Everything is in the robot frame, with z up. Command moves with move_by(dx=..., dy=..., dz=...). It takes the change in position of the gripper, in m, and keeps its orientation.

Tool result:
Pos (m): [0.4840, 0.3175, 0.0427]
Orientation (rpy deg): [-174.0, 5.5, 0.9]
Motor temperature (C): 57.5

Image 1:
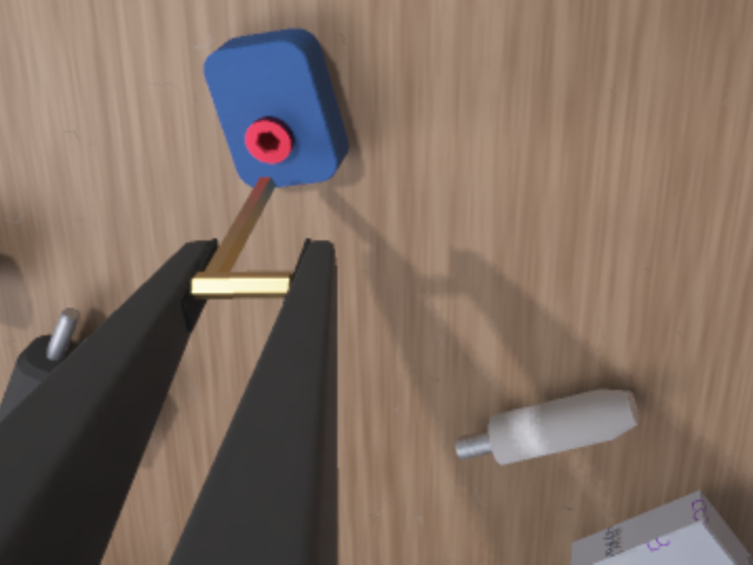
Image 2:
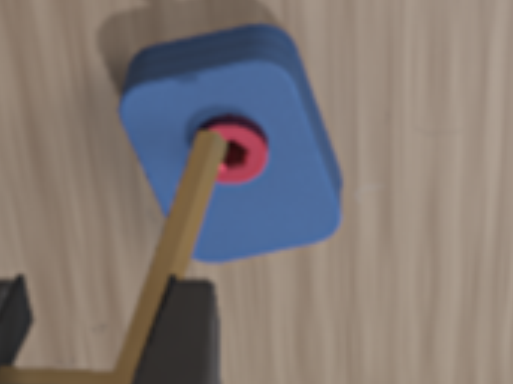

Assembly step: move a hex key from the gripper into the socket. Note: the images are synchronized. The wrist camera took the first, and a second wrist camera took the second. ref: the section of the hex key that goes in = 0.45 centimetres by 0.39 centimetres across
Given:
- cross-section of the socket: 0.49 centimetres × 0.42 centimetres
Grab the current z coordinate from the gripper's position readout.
0.0427
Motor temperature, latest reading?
57.5 C
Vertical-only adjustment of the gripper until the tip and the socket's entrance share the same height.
move_by(dx=0.0000, dy=0.0000, dz=-0.0056)
